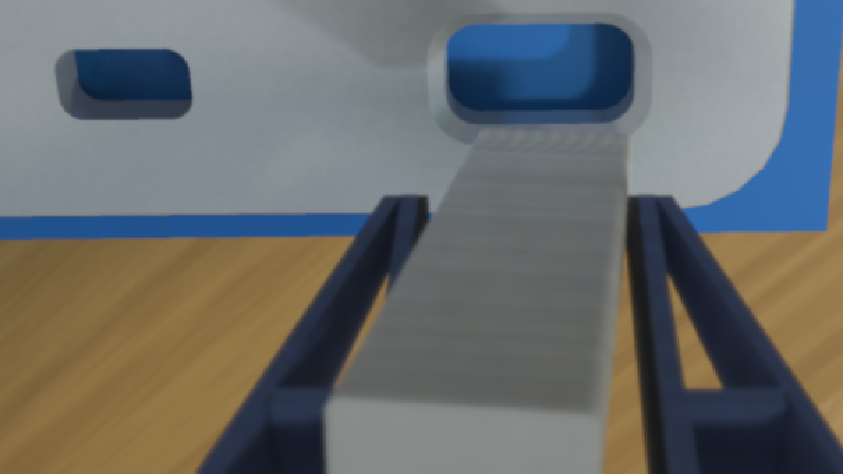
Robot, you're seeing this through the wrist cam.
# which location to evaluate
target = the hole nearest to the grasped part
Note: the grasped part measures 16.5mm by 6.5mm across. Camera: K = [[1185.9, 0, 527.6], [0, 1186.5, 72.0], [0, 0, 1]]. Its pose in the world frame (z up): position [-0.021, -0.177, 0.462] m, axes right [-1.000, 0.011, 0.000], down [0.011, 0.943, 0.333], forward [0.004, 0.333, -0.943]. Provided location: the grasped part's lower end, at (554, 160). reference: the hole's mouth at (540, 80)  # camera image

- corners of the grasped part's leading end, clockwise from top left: (478, 128), (632, 134), (631, 192), (478, 185)
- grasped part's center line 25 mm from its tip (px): (527, 247)
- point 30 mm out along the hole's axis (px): (543, 188)
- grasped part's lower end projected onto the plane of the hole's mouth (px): (551, 108)
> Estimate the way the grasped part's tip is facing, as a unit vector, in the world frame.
[-0.12, 0.11, -0.99]
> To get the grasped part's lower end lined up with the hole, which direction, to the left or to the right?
left
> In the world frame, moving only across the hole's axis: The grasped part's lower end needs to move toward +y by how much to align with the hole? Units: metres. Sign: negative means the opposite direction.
-0.0035
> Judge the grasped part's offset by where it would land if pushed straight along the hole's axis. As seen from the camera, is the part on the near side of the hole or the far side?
far
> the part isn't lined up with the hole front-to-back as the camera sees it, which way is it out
back, away from the camera
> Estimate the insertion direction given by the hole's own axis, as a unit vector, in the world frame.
[0.00, 0.00, -1.00]
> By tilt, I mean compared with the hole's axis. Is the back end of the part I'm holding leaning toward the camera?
Yes.
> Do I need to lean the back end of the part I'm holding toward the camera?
No.
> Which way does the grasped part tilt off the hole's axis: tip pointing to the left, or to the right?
right
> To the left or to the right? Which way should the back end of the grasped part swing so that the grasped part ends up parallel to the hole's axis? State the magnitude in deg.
6 degrees right
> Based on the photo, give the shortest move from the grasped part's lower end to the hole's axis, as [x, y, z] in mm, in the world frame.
[1.4, -3.5, 0.0]
